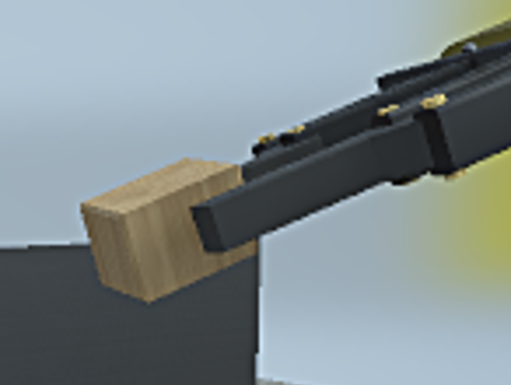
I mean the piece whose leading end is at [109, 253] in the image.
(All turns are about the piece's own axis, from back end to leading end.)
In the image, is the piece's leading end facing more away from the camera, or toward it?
toward
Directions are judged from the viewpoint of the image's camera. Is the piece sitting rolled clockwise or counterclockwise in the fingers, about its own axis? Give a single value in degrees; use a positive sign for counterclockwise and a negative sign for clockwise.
-10
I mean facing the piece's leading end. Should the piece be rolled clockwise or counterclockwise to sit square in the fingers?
counterclockwise
